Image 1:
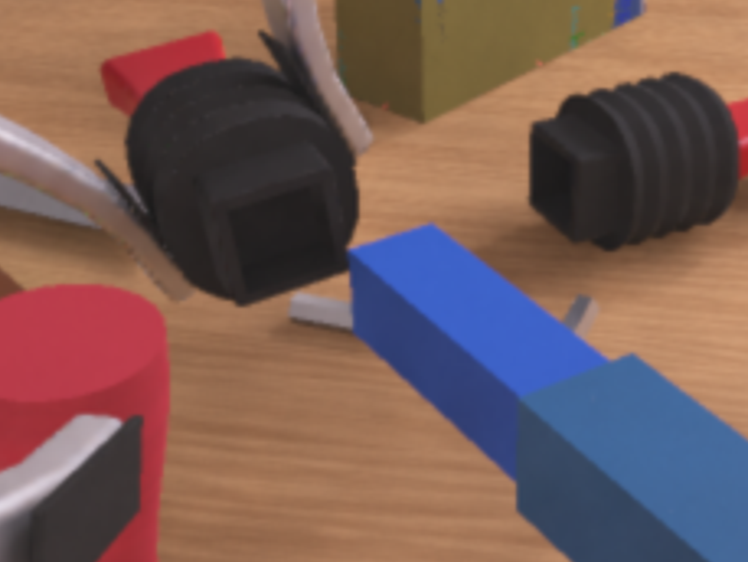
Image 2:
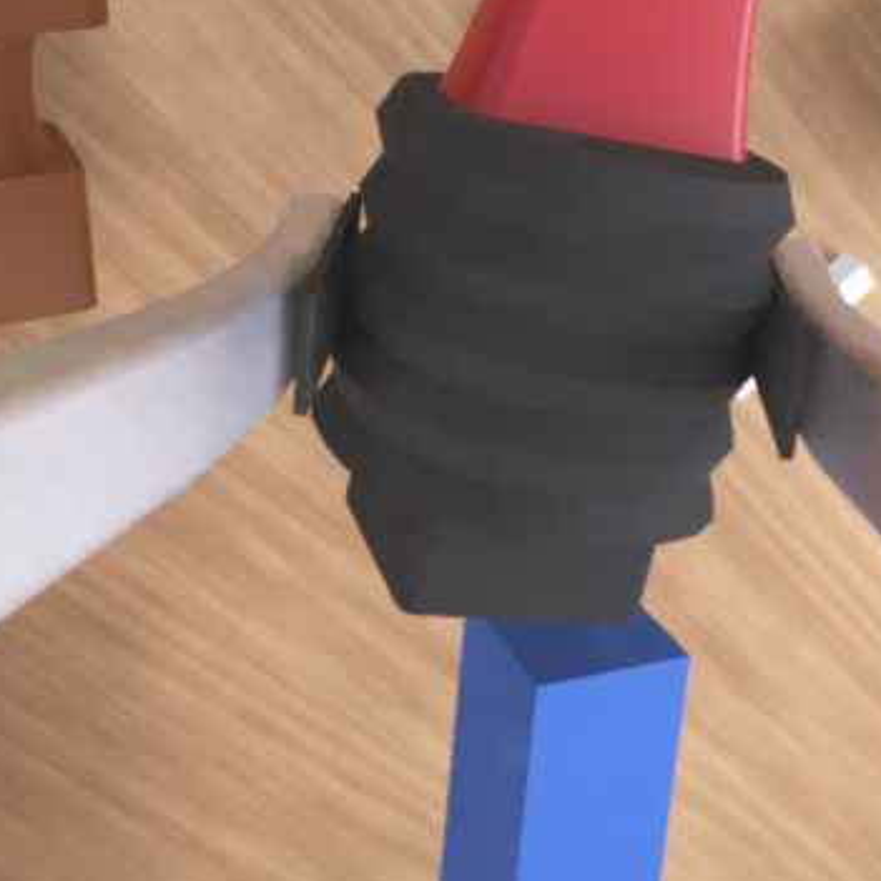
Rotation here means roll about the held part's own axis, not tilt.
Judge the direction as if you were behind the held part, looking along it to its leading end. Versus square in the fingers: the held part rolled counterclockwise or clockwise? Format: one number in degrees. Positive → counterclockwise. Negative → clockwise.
20.1
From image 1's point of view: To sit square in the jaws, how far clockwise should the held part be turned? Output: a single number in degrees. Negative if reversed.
-20.1
